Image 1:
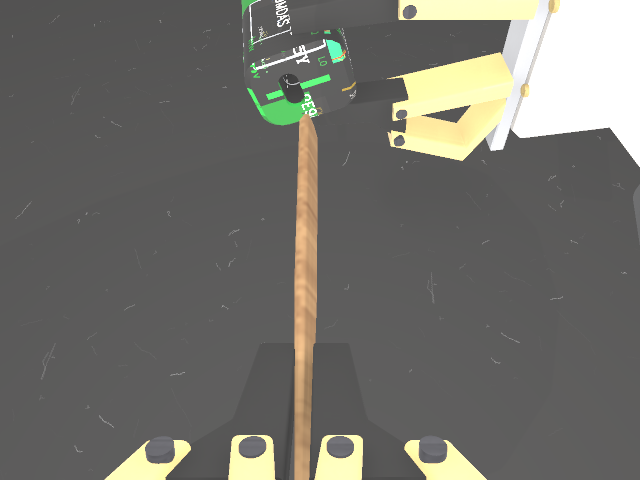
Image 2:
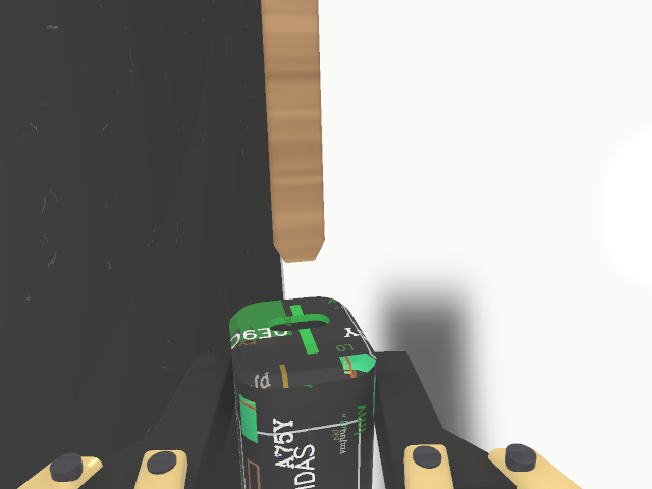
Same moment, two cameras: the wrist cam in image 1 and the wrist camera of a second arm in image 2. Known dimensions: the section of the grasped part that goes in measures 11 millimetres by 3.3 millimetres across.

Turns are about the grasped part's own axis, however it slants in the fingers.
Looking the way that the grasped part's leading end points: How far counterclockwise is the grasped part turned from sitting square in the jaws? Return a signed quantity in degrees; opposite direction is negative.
17.6

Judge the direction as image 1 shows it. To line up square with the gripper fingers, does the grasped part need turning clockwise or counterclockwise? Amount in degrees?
17.6° clockwise

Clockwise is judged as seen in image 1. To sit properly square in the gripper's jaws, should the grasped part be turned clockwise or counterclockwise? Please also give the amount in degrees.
17.6° clockwise

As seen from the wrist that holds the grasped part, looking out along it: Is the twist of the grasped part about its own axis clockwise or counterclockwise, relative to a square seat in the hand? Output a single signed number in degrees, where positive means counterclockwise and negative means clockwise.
17.6
